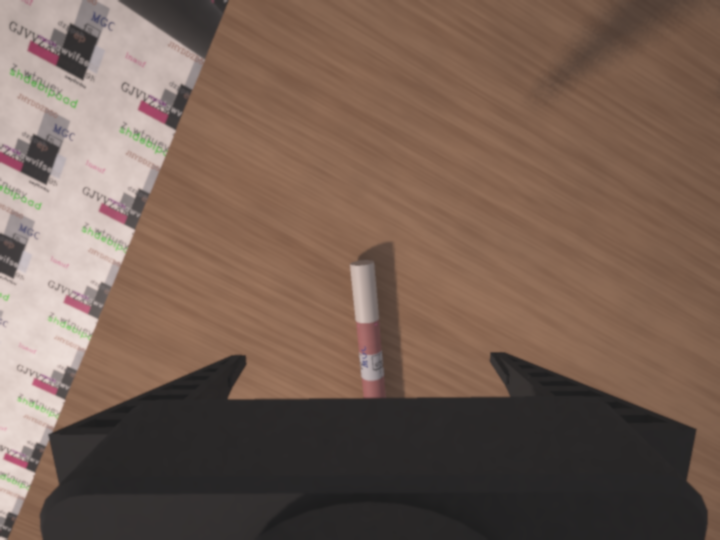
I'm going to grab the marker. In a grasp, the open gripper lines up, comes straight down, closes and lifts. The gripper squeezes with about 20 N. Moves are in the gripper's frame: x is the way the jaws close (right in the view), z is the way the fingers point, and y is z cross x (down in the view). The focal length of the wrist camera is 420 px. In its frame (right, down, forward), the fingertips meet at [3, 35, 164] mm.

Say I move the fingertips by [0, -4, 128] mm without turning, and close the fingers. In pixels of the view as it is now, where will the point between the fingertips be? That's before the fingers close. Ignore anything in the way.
[366, 271]

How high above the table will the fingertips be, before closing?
4 mm

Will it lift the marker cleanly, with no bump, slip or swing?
Yes
